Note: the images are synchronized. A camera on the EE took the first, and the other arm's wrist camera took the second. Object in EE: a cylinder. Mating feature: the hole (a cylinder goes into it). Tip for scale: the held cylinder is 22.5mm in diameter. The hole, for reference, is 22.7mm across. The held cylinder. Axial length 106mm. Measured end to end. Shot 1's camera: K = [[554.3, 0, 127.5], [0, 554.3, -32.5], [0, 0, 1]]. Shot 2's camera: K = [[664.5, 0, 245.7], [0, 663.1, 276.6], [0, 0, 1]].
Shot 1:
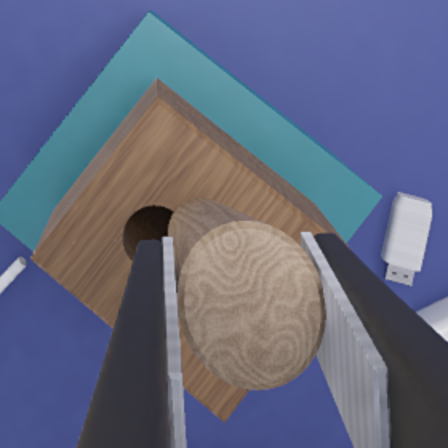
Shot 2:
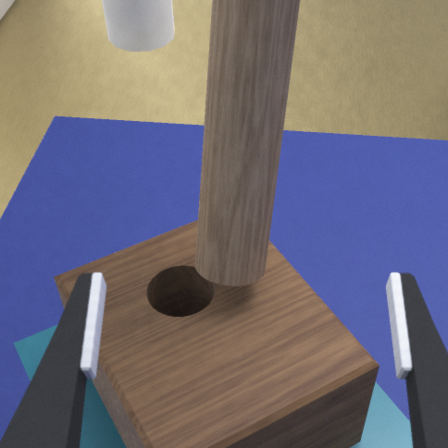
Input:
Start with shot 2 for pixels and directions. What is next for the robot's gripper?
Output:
Tilt the cylinder's back end 7° left and 16° toward the camera, pivoting on its leading end. Shift the cylinder 16.5 mm left and 1.7 mm away from the camera. Then slide it straight in.
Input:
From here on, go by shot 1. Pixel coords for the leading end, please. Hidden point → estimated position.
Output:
[202, 234]
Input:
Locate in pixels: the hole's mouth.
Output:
[155, 238]
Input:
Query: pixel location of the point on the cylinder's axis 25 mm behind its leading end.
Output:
[208, 242]
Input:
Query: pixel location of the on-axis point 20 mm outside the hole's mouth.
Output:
[155, 266]
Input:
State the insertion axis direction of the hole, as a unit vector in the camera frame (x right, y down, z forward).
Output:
[0.05, 0.06, 1.00]
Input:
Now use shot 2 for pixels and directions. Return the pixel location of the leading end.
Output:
[229, 269]
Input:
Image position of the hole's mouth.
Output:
[180, 290]
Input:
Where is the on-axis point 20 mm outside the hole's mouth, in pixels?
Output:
[175, 248]
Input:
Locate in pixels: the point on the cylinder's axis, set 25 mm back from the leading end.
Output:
[236, 199]
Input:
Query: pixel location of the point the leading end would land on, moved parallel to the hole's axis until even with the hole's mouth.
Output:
[230, 290]
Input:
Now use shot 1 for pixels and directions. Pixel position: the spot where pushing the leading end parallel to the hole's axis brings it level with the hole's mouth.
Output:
[199, 222]
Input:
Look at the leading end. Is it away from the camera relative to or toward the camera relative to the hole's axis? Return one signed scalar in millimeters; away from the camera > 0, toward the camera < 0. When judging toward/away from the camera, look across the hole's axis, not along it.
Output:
-4.3
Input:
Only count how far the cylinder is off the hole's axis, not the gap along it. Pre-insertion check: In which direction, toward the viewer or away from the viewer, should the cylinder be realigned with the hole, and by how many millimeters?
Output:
Away from the viewer, 4.3 mm
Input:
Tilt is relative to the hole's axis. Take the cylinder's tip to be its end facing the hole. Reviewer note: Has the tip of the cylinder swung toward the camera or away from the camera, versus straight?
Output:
The tip has swung 17° away from the camera.
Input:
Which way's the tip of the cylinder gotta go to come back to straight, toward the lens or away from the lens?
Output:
Toward
